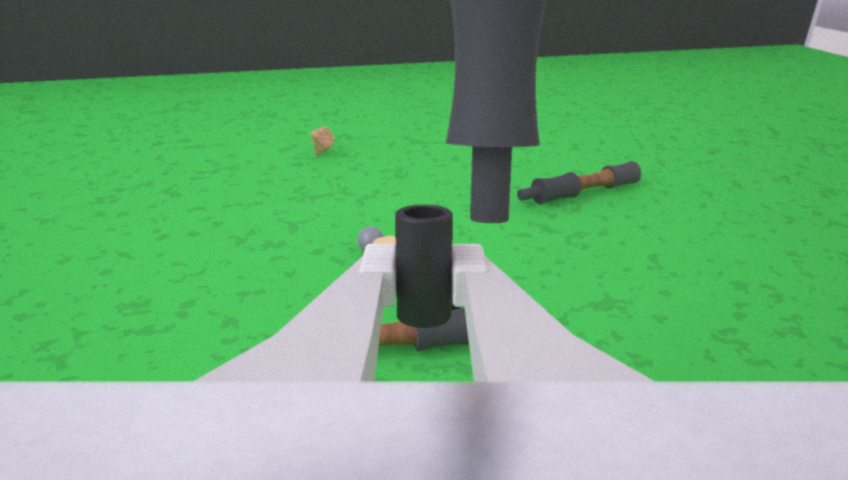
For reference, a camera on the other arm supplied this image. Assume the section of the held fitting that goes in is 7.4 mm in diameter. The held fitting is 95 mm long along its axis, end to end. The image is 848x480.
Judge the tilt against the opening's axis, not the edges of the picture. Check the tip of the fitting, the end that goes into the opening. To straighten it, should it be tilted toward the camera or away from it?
Away from it

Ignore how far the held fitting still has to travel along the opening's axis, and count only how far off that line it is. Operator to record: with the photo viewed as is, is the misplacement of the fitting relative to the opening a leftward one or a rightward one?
Rightward

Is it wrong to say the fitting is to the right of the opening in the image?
No

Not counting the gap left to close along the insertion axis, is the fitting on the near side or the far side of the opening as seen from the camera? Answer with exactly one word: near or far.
near

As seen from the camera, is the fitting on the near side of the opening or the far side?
near
